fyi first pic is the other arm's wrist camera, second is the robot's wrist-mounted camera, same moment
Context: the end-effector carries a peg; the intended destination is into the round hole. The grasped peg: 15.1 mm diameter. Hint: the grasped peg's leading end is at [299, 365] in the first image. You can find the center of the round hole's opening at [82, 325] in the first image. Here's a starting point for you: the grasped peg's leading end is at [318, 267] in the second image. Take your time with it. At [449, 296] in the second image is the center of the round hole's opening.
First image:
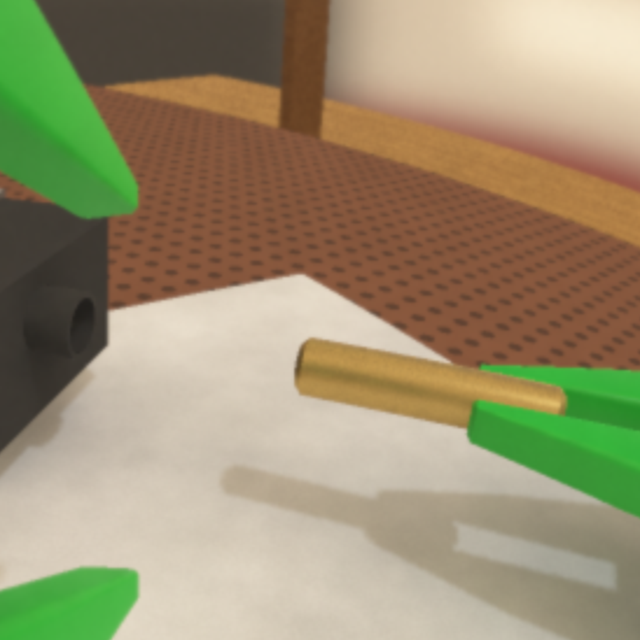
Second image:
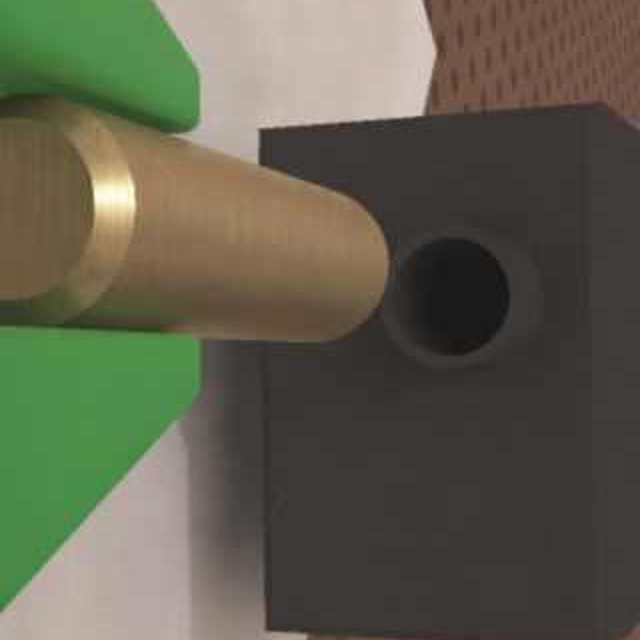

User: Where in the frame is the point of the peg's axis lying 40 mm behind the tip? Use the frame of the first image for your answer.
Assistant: [454, 395]

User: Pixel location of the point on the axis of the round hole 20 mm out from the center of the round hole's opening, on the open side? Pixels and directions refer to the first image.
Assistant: [149, 338]

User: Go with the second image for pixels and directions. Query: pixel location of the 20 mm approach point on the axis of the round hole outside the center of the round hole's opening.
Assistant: [409, 292]

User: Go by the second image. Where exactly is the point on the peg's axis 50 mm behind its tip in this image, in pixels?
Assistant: [122, 229]

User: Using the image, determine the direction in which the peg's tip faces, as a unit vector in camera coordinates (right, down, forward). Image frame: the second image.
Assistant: [0.40, 0.00, 0.91]

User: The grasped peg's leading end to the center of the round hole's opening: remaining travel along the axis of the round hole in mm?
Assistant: 61 mm

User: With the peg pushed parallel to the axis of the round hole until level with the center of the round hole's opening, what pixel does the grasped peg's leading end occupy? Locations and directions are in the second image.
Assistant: [465, 287]

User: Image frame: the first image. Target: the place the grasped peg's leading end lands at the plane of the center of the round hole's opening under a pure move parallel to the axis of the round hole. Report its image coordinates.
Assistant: [80, 320]

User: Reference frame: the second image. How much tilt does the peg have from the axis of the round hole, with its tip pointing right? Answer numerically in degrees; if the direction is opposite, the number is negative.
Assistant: -2

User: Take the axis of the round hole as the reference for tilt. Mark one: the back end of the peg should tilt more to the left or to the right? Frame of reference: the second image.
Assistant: left

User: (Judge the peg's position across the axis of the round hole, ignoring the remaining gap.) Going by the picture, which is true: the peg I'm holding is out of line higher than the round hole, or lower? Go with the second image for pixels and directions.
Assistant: higher

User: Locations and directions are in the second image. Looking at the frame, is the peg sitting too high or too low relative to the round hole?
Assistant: Too high

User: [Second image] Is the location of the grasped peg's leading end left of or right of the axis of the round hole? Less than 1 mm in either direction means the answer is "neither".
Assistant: right

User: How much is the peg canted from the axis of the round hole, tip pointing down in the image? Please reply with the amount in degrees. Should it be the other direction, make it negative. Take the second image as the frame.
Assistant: 0

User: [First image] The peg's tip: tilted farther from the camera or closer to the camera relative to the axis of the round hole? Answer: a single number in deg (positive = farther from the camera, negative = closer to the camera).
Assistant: 1

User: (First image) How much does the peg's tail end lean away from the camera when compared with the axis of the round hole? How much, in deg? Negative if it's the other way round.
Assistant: -1
